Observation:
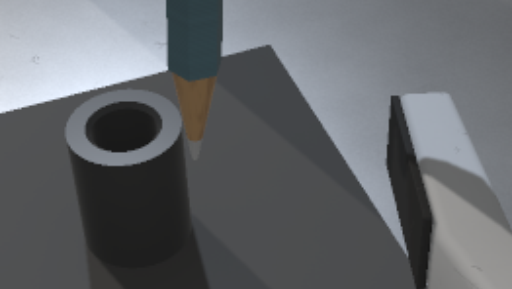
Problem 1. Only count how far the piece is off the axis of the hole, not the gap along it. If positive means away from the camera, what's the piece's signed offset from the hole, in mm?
-12 mm
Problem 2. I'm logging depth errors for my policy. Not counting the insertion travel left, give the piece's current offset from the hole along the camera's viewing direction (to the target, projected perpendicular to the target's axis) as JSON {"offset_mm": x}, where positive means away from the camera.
{"offset_mm": -12}
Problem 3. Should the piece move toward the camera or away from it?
away
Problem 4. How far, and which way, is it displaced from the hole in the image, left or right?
13 mm right
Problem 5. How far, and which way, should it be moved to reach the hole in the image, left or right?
13 mm left
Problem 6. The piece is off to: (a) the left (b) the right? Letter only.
b
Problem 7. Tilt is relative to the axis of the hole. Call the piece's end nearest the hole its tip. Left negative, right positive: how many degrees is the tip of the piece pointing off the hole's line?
-4°
